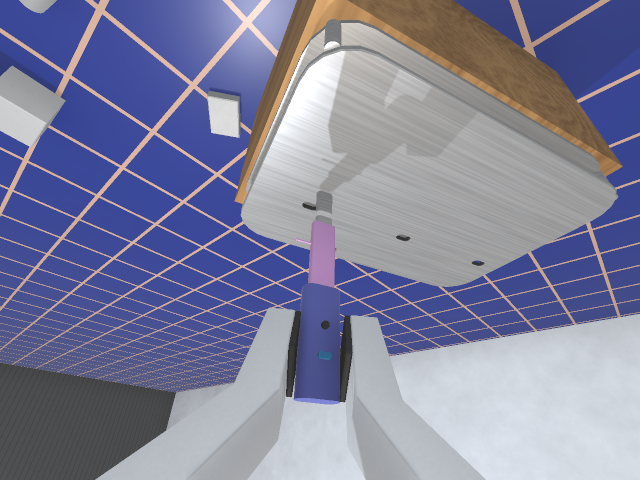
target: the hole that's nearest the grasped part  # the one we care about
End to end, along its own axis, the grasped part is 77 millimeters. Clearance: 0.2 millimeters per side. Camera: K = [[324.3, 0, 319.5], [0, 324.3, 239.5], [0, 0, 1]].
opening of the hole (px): (310, 206)
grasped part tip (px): (324, 194)
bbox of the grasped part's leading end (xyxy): [316, 190, 332, 198]
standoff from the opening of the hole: 2.8 mm
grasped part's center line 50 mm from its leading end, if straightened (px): (320, 310)
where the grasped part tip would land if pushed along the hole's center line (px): (324, 189)
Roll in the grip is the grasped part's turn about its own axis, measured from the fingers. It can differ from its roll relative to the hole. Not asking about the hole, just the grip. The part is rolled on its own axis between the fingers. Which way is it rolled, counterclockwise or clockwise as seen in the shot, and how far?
Clockwise, 22°
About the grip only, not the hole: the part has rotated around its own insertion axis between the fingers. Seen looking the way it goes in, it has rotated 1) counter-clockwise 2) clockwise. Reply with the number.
2
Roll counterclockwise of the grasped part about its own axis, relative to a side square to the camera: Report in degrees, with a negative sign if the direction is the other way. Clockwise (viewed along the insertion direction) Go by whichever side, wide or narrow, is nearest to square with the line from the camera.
-24
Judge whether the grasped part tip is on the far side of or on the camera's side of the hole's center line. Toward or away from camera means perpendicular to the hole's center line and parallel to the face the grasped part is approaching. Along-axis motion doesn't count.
camera's side
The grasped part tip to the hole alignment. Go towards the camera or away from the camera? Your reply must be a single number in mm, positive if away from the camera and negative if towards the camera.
11.4
